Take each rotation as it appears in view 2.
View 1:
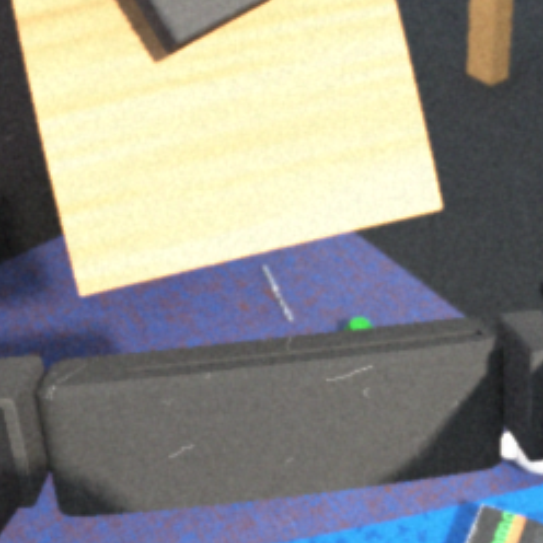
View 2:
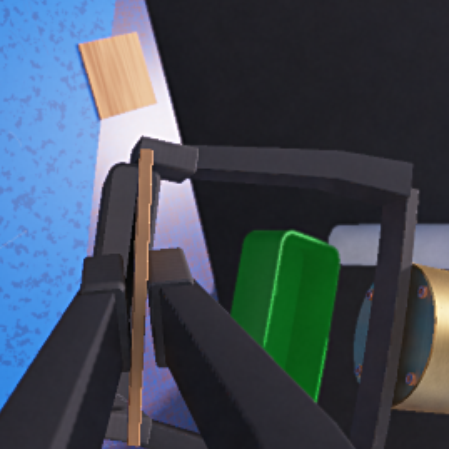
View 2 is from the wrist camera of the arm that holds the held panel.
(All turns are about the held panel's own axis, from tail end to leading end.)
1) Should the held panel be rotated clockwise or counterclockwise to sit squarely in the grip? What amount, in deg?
counterclockwise, 8.2°
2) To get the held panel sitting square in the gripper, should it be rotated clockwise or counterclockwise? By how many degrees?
counterclockwise, 8.2°
